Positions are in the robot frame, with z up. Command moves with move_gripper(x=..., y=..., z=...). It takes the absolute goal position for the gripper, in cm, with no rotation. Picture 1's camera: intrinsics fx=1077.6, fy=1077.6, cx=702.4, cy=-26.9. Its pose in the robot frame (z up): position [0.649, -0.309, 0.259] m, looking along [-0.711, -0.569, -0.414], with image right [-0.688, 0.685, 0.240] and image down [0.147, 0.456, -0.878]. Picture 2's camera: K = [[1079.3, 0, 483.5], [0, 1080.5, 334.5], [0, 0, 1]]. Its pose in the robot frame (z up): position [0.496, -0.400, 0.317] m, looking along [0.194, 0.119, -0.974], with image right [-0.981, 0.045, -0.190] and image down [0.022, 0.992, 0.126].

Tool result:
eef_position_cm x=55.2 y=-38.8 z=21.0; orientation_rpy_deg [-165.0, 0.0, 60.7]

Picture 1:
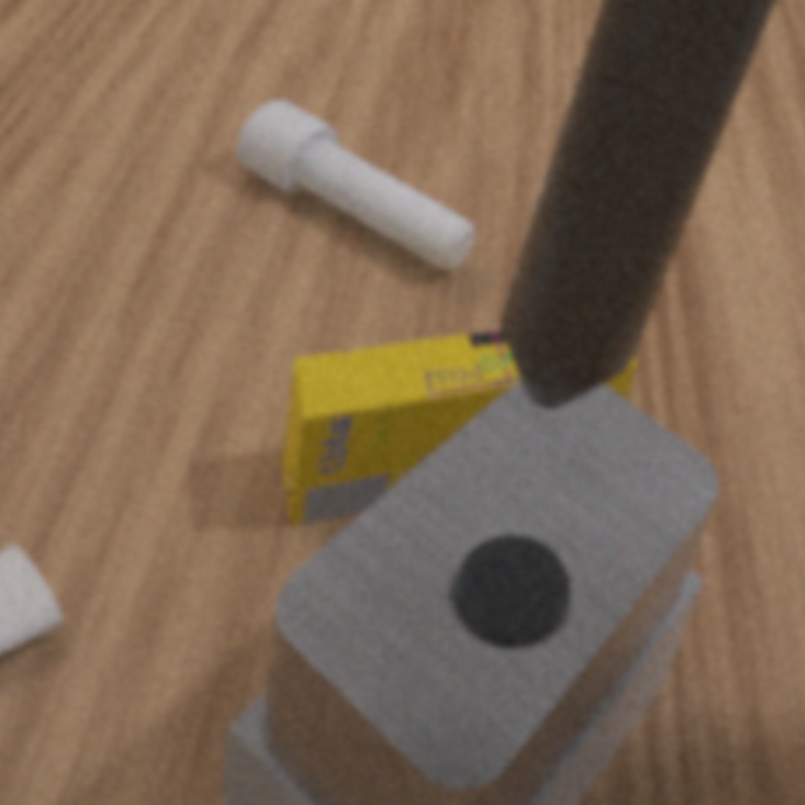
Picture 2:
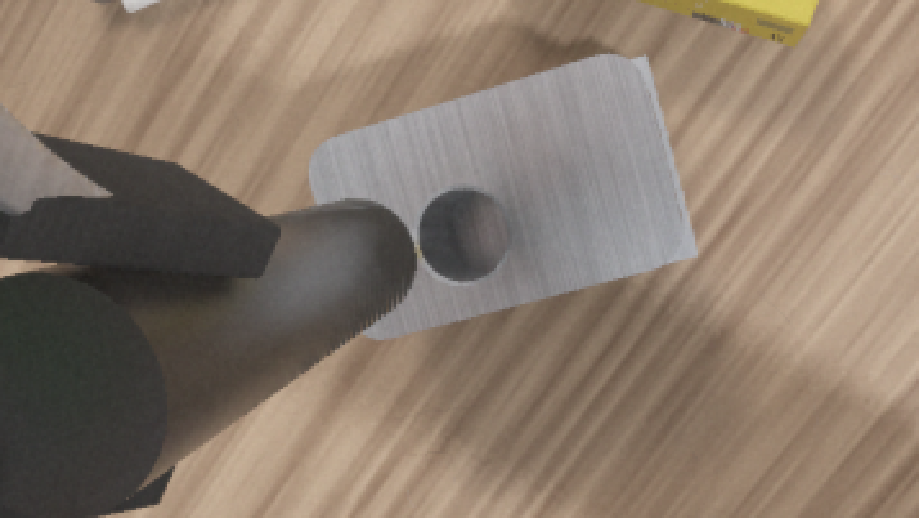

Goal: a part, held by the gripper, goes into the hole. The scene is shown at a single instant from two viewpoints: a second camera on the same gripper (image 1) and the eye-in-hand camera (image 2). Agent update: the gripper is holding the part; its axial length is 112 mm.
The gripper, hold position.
move_gripper(x=55.2, y=-38.8, z=21.0)
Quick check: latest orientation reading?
[-165.0, 0.0, 60.7]
